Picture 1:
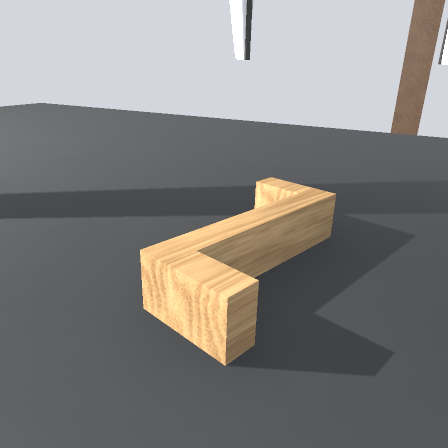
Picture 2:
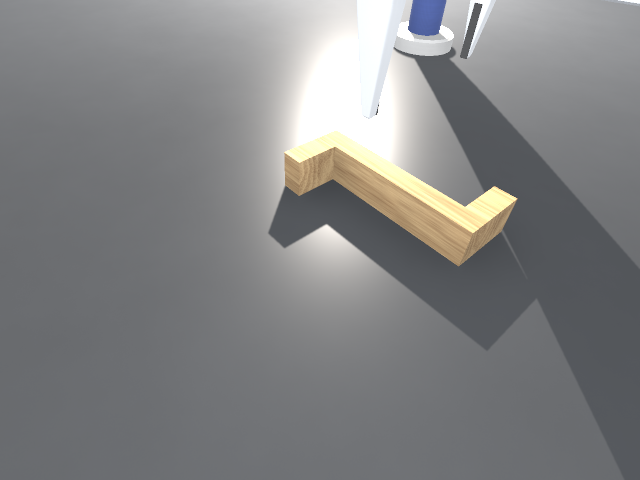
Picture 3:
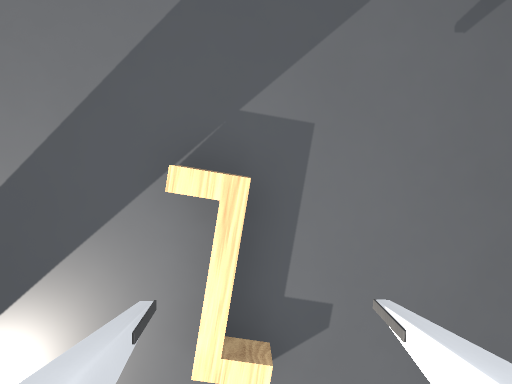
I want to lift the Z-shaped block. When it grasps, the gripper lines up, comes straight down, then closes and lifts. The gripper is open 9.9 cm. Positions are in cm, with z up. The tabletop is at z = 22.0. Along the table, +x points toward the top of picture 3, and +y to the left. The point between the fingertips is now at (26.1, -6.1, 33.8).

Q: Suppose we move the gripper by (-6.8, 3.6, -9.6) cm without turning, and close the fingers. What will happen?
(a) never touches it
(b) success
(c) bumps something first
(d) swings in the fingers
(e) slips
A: b

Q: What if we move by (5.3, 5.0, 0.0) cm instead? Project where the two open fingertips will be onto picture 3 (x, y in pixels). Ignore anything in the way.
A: (37, 187) and (264, 188)

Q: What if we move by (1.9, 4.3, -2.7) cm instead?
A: (86, 250) and (274, 250)

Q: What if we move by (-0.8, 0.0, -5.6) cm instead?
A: (180, 280) and (338, 280)

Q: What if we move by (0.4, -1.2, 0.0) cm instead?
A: (183, 295) and (399, 294)
